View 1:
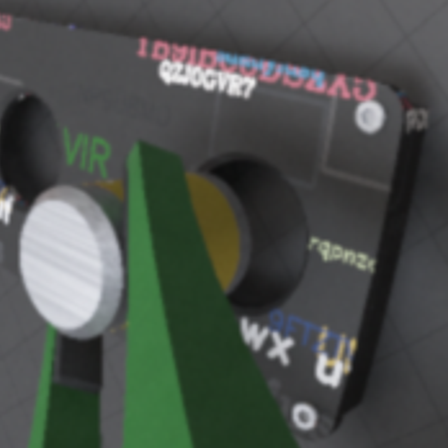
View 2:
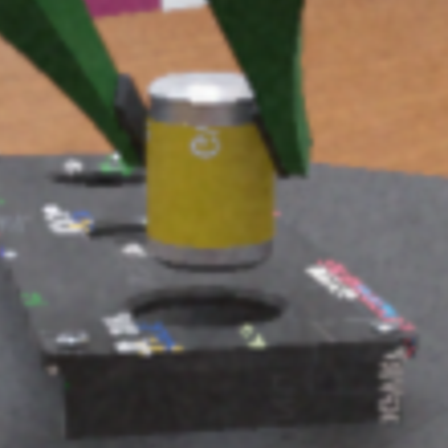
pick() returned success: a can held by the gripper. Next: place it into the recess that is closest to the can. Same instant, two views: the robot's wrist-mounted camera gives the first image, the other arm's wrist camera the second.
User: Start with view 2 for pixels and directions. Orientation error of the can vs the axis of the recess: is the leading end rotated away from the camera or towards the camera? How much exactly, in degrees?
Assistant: 0°

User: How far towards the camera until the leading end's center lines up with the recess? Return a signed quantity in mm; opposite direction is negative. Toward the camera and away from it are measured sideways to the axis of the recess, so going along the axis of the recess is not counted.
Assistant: +1.6
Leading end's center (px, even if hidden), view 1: (205, 235)
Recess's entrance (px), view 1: (238, 235)
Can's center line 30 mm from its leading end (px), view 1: (80, 260)
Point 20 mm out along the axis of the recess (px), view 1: (167, 251)
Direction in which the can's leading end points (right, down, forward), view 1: [0.73, -0.02, 0.69]
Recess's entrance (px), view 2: (207, 305)
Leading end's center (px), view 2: (210, 261)
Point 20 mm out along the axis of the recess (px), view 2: (208, 201)
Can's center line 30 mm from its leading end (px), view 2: (211, 103)
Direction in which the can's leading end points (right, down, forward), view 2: [0.00, 0.99, 0.17]
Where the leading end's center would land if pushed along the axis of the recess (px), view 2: (210, 303)
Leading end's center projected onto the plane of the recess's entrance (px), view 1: (232, 229)

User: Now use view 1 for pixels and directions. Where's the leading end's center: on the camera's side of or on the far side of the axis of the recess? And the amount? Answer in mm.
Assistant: Far side, 0.9 mm
